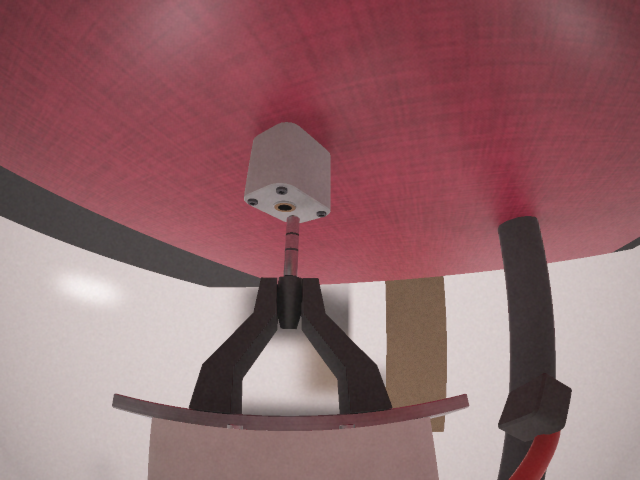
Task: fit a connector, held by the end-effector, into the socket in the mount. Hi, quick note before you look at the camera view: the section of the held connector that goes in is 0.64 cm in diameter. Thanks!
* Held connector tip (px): (293, 217)
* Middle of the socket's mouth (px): (284, 207)
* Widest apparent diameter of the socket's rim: 14 px
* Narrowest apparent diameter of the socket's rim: 6 px
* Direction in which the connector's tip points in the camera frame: [0.02, -0.95, 0.32]
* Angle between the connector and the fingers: 23.2°
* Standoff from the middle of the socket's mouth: 5 mm
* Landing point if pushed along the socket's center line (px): (293, 208)
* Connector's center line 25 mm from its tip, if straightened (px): (290, 267)
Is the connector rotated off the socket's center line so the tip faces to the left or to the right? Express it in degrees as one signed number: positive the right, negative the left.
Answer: -0.1
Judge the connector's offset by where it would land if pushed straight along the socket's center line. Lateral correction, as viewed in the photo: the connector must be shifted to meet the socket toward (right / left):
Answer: Left
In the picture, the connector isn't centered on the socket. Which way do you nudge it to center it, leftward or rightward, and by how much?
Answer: Leftward, 4 mm
